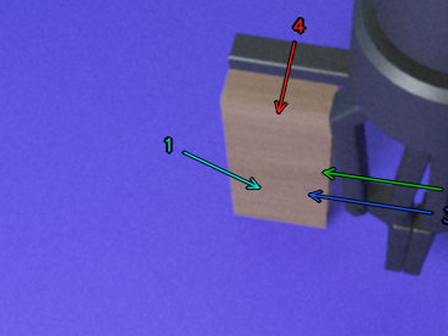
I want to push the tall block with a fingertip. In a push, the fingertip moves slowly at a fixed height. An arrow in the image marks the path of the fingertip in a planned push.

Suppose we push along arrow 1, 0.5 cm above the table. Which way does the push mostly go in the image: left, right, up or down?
right

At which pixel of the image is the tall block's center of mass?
(281, 153)

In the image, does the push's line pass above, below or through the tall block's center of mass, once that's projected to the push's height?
Through it

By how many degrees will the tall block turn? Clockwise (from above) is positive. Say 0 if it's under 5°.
0
